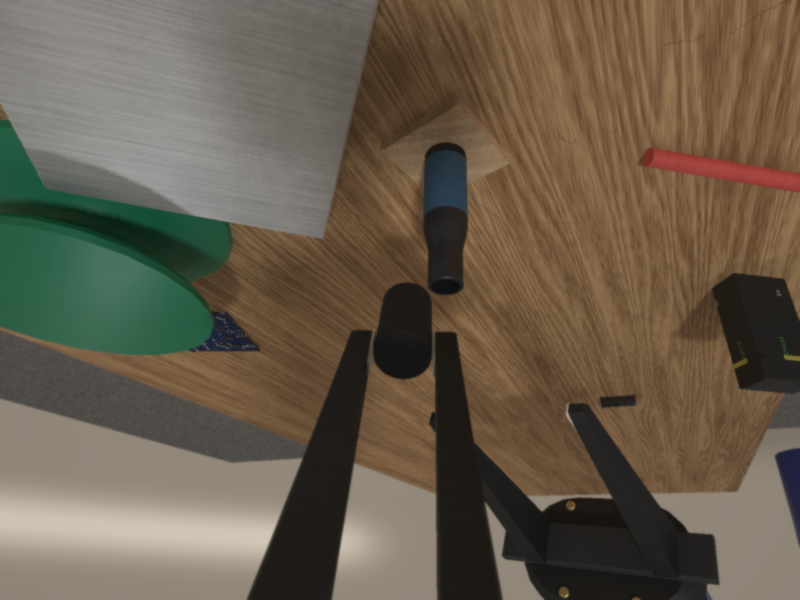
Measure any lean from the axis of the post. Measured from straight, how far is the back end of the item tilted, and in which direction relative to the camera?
35°, toward the camera
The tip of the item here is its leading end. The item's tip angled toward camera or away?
away
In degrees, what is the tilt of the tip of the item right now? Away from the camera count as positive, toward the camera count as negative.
+35°
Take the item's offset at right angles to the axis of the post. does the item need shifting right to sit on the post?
yes
